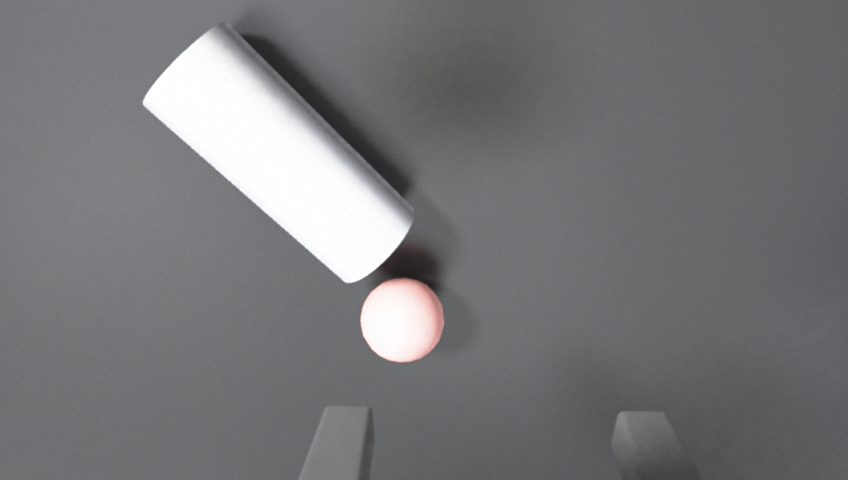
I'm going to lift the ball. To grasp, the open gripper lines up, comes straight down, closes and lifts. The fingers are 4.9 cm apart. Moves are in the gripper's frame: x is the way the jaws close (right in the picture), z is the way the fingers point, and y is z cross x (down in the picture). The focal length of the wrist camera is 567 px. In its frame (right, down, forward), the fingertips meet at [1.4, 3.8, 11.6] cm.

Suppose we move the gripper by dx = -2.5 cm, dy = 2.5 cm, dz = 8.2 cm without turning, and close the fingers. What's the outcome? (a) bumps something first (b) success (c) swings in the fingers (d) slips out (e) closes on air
d
